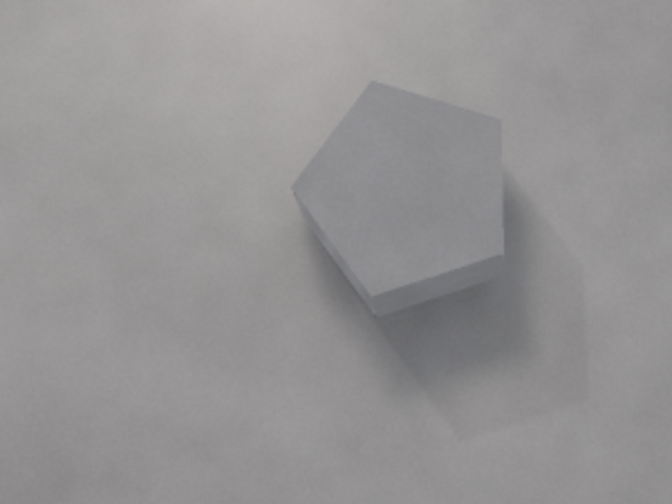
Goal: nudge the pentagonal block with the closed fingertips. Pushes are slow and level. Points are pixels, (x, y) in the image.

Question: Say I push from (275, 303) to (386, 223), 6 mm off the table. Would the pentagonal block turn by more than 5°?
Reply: No.
